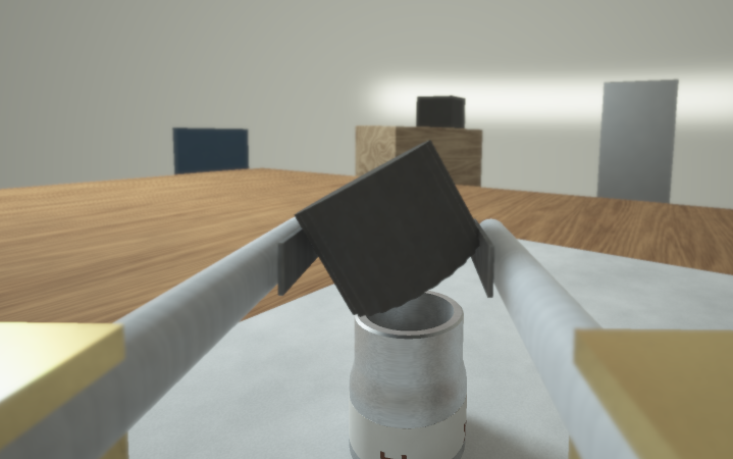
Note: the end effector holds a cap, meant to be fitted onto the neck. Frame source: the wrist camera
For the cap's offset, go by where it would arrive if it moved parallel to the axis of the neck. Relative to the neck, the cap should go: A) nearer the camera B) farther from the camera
B
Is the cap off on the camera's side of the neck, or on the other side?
the camera's side
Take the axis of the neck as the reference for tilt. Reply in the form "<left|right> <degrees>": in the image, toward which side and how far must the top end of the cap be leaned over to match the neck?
right 30
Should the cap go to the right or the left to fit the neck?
It should go to the left.
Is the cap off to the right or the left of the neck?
It's off to the right.
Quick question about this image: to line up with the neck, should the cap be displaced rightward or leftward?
It should be displaced leftward.
